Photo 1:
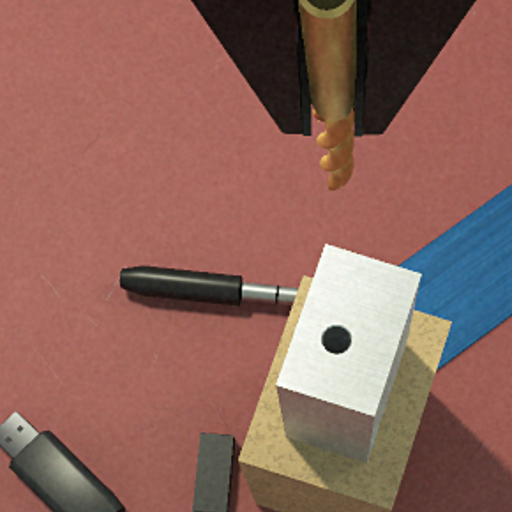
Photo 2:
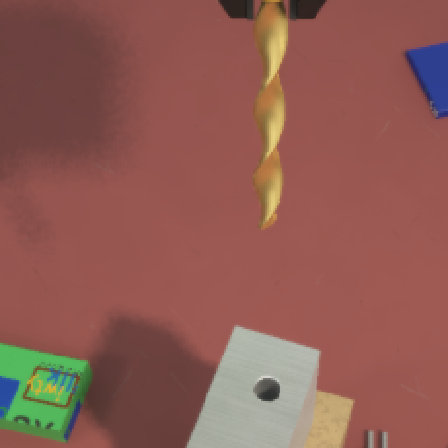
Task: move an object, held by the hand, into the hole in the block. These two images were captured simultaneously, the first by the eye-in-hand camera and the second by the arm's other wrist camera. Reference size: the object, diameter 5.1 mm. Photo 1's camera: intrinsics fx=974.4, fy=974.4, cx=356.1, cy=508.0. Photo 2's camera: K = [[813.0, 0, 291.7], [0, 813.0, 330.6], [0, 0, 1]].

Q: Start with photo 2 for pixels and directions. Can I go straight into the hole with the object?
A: No. Tilt the object's rear end 17° toward the camera, pivoting on its bottom. Move the object 1 mm away from the camera. Then slide it straight in.
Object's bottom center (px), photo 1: x=337, y=175
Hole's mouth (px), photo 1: x=336, y=339
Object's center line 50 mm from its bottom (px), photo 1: x=331, y=67
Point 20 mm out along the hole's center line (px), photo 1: x=337, y=305
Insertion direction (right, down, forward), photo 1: [-0.03, 0.18, 0.98]
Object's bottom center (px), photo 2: x=267, y=221
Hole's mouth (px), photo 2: x=267, y=389
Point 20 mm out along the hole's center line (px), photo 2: x=267, y=352
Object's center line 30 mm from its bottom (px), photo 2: x=270, y=56
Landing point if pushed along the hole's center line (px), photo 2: x=268, y=391
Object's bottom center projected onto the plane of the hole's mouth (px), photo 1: x=335, y=336
